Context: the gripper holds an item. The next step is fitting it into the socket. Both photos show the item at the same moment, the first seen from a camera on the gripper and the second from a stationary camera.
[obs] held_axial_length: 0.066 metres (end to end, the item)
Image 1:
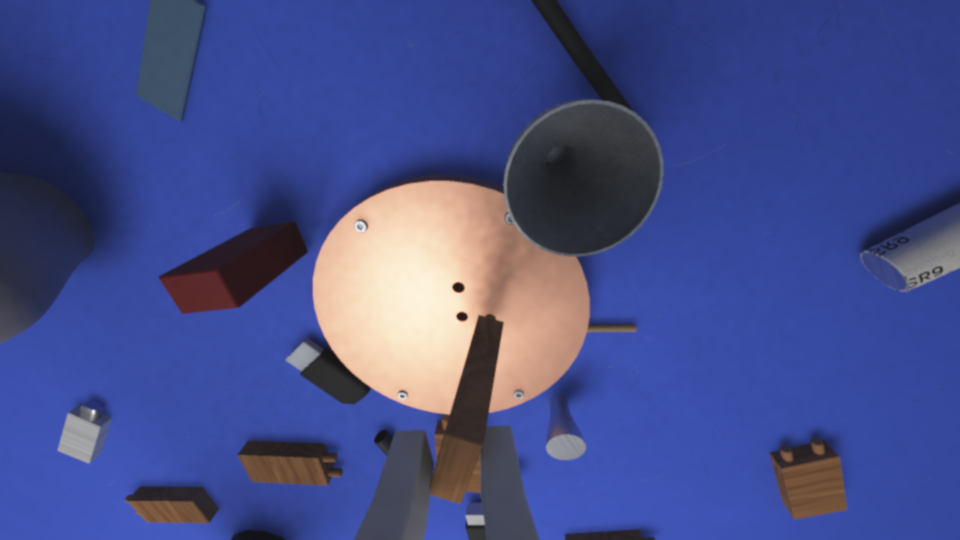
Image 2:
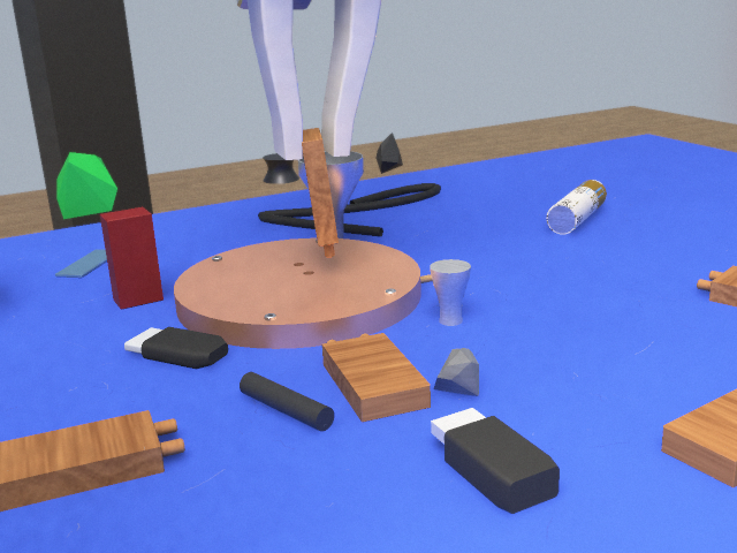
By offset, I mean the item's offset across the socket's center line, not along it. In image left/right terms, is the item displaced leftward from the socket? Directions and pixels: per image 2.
No
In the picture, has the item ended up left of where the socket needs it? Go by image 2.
No
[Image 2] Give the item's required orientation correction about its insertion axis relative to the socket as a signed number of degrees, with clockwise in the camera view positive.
-18°
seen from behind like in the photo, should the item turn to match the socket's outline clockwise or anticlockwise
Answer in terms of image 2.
anticlockwise
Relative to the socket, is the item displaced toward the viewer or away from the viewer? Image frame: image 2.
Toward the viewer
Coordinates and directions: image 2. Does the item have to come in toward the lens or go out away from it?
out
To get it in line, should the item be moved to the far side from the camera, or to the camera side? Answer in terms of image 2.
To the far side from the camera, 5.0 mm.
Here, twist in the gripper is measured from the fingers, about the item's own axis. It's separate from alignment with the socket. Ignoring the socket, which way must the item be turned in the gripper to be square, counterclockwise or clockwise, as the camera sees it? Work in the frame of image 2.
It must be turned counterclockwise in the gripper.
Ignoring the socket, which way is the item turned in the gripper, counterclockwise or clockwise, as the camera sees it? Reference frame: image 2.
It's turned clockwise in the gripper.
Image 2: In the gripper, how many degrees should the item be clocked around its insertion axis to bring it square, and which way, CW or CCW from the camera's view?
18° CCW
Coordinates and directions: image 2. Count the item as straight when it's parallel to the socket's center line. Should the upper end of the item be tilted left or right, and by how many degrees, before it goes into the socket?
Right, 5 degrees
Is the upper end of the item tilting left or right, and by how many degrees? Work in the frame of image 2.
Left, 5 degrees
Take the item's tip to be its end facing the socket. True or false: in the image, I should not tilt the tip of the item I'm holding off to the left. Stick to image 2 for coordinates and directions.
False
